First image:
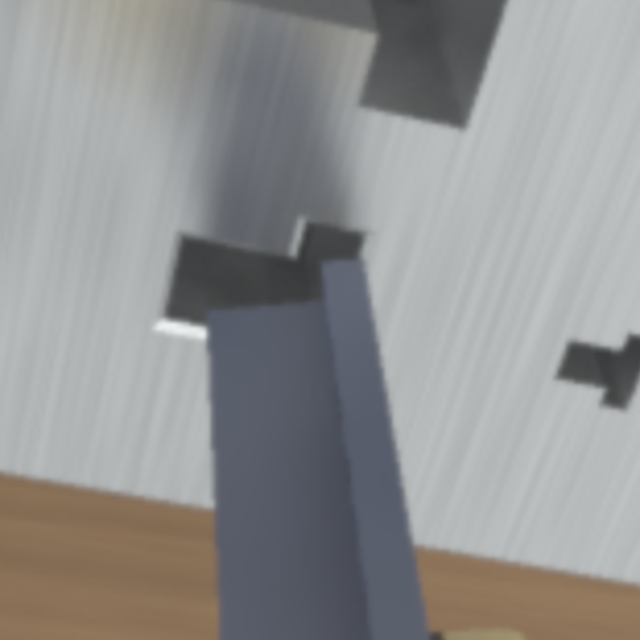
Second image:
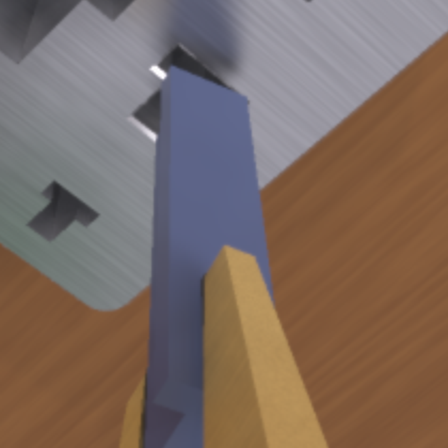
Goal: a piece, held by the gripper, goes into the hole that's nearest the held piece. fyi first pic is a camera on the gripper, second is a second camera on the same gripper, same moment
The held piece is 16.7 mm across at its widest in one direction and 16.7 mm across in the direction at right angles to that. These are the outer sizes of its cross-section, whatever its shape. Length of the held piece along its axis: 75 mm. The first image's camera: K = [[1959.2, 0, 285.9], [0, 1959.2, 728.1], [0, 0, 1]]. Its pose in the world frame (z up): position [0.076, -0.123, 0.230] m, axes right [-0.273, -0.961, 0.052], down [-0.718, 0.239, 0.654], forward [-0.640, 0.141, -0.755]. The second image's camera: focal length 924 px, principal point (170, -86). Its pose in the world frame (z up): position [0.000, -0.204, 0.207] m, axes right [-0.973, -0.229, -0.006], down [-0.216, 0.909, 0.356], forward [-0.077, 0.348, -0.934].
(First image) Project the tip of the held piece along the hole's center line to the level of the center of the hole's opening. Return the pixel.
(285, 305)

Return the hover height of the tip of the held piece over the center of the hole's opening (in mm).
7 mm

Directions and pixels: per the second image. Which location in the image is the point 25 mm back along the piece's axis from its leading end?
(193, 192)

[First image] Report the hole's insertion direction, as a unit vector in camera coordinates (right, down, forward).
[-0.05, -0.65, 0.76]

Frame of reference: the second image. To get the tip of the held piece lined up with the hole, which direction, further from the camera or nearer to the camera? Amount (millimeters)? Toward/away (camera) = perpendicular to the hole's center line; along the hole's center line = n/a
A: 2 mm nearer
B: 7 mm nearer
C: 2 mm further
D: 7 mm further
C

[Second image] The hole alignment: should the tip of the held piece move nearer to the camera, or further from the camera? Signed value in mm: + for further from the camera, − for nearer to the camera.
+2

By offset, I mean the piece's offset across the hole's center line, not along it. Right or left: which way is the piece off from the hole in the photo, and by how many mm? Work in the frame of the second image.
Right, 2 mm

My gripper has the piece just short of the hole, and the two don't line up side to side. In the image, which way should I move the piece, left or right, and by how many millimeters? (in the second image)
Left, 2 mm

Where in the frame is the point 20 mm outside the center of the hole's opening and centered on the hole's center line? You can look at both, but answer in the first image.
(267, 397)

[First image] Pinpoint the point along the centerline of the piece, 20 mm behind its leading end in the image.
(299, 440)

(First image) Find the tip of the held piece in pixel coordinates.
(288, 337)

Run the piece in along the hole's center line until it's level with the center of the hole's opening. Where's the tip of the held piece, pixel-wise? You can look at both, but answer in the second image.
(190, 95)

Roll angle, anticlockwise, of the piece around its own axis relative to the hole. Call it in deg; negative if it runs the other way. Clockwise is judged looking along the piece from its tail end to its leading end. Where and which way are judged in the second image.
+18

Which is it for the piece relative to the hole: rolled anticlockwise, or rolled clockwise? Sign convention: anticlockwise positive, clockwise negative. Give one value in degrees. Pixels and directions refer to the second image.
+18

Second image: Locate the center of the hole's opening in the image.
(180, 103)

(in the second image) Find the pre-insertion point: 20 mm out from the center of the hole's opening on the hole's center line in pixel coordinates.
(180, 161)

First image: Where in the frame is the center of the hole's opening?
(259, 299)

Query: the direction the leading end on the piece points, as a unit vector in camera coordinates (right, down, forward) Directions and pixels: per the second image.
[0.01, -0.36, 0.93]

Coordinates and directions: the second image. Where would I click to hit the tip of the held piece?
(190, 113)
